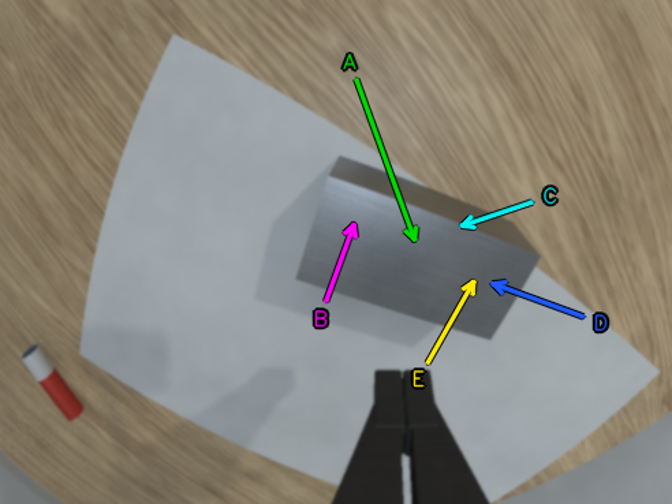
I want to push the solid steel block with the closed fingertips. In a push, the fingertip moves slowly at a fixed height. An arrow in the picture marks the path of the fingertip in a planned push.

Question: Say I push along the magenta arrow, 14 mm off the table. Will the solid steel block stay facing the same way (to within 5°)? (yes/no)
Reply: no

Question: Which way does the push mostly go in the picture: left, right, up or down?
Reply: up

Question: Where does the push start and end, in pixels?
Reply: From (326, 300) to (354, 224)
